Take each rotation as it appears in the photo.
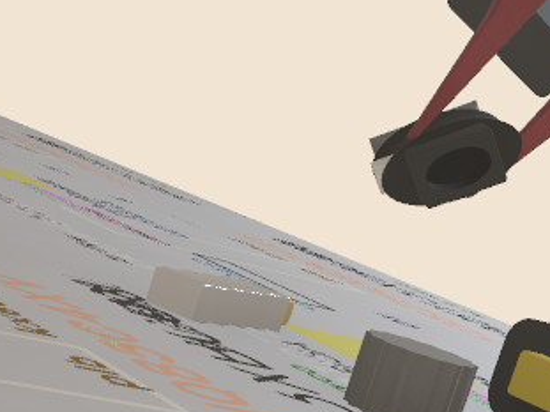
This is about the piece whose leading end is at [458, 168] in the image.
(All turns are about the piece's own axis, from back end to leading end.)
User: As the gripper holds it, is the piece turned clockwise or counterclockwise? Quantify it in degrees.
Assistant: Clockwise, 26 deg
